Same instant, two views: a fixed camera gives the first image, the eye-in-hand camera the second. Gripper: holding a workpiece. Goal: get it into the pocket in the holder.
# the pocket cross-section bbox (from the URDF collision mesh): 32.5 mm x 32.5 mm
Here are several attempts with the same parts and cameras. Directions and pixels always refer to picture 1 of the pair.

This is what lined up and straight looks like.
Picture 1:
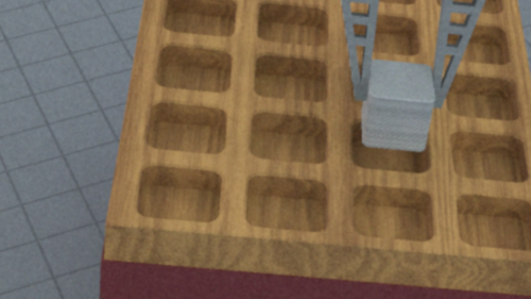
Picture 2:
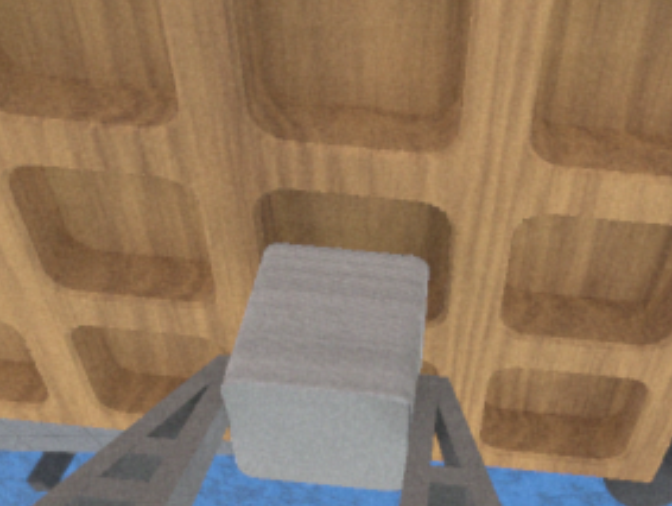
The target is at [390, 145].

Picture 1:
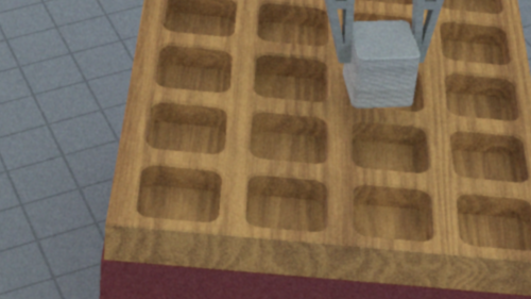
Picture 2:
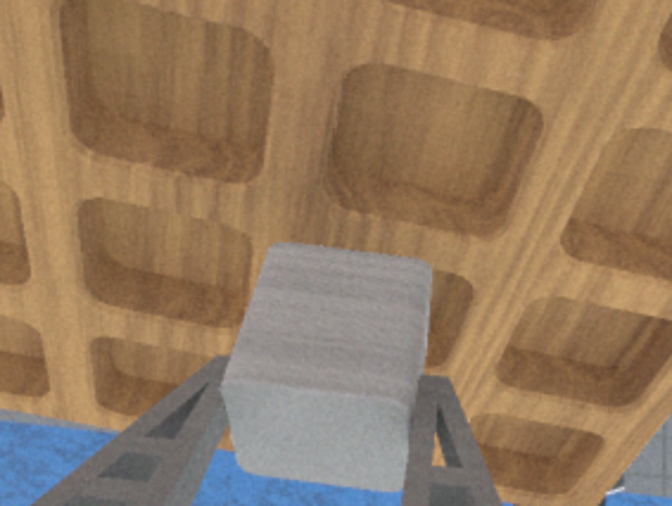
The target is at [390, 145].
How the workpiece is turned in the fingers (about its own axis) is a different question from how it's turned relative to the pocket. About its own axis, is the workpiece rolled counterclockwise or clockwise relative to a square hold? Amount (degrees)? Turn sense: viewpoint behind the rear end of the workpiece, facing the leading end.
0 deg

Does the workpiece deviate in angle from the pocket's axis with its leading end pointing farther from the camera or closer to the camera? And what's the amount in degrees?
farther, 2 deg

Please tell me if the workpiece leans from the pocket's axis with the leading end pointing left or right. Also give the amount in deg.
right, 1 deg

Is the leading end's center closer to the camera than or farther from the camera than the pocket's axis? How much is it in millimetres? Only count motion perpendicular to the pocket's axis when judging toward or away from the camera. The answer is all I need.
farther, 19.7 mm

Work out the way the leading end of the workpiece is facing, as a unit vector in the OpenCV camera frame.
[-0.11, 0.75, 0.65]

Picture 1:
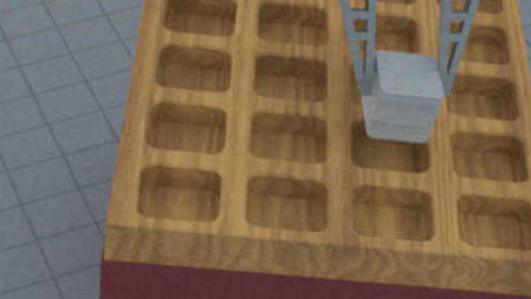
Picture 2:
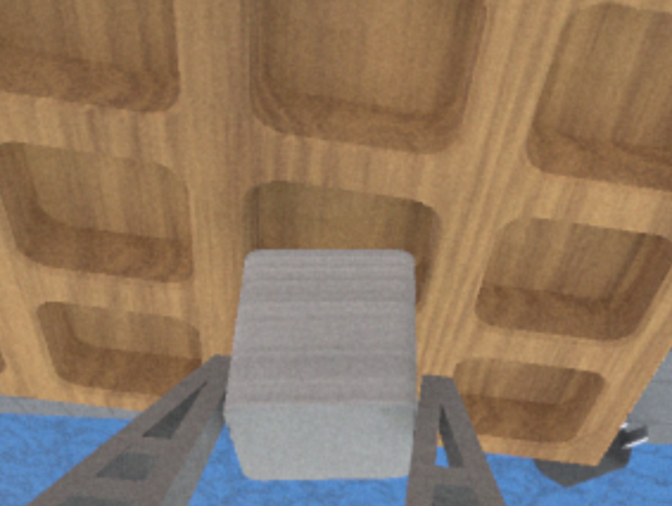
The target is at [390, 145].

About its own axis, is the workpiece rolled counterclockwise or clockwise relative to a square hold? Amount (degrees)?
0 deg

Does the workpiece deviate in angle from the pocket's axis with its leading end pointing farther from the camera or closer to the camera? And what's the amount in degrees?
farther, 4 deg

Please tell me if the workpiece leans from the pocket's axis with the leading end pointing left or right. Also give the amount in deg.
left, 6 deg

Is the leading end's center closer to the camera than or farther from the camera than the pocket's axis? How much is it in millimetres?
farther, 3.3 mm

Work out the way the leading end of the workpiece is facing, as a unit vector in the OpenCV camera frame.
[-0.24, 0.71, 0.67]

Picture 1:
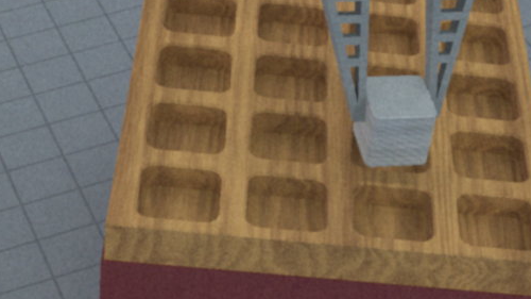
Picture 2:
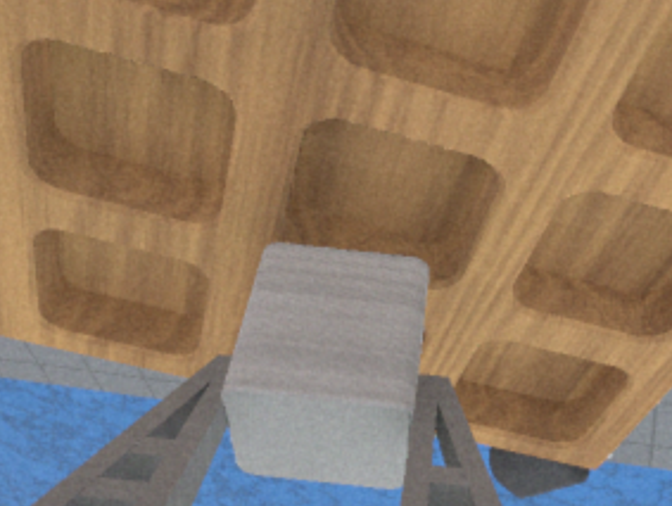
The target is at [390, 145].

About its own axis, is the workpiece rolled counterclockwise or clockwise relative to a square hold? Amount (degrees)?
clockwise, 1 deg

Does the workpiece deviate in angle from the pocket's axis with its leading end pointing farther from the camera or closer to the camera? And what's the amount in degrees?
farther, 2 deg

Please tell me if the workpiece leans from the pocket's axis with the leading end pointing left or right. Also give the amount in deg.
left, 1 deg

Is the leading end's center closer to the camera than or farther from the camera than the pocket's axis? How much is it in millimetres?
closer, 12.7 mm

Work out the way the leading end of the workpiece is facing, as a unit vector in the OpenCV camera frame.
[-0.15, 0.74, 0.65]

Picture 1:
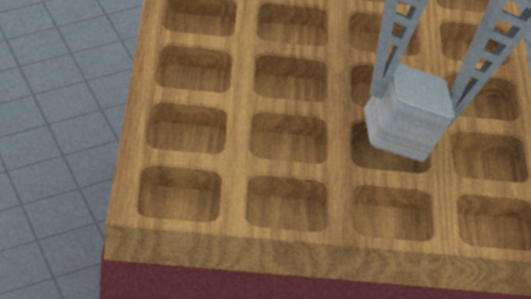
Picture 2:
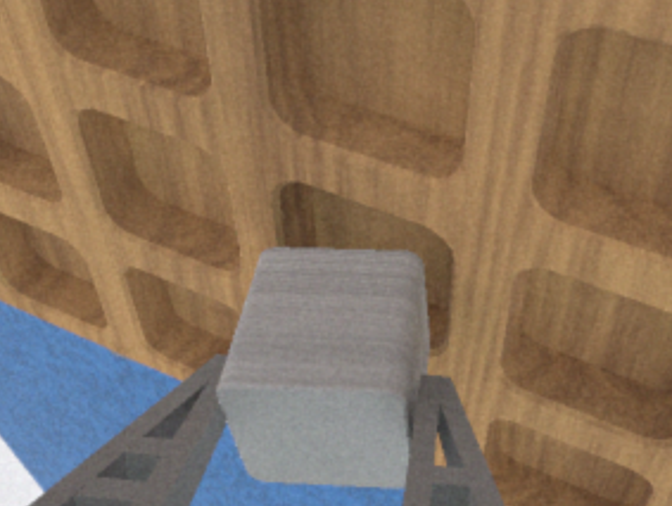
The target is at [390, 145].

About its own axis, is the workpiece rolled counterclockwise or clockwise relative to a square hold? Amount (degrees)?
counterclockwise, 6 deg

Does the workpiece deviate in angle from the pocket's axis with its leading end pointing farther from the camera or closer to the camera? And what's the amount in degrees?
closer, 3 deg

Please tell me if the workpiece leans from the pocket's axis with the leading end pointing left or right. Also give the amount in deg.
left, 19 deg

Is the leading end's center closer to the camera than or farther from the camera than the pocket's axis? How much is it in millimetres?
closer, 0.2 mm

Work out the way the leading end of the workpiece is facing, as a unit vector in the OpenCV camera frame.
[-0.46, 0.70, 0.55]
